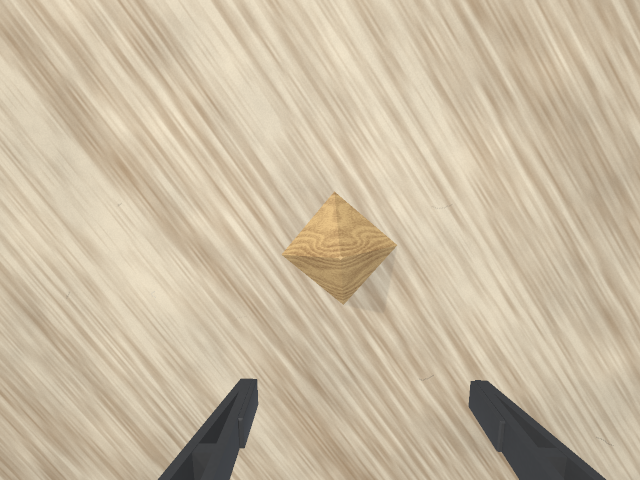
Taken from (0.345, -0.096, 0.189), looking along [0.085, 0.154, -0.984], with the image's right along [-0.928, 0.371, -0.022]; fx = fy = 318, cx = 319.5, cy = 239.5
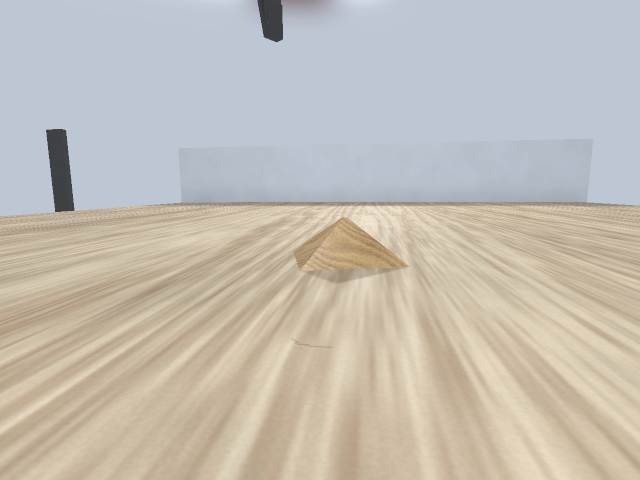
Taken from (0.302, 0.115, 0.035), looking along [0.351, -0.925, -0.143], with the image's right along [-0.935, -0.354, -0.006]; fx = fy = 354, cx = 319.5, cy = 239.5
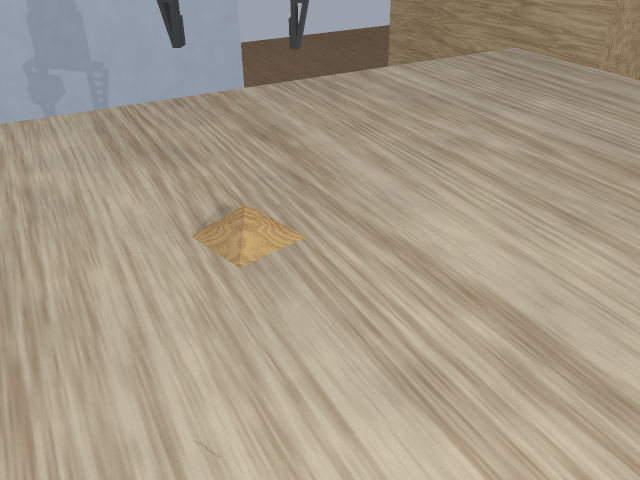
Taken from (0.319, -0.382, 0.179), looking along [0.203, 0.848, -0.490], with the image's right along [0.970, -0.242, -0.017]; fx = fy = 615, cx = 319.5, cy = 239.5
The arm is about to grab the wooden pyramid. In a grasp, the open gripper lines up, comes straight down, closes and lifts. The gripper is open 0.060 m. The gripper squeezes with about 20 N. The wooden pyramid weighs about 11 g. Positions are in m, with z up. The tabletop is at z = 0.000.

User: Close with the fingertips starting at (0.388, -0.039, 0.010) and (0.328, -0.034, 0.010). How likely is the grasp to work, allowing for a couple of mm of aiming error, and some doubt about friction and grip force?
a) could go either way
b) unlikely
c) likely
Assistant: b
